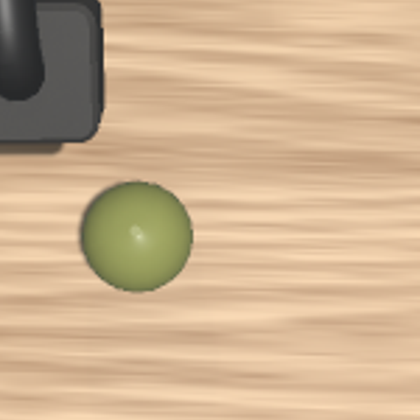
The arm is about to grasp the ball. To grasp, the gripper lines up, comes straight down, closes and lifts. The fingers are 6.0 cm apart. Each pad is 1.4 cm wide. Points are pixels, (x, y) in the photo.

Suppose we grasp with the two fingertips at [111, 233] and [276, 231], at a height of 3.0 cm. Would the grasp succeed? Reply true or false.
false
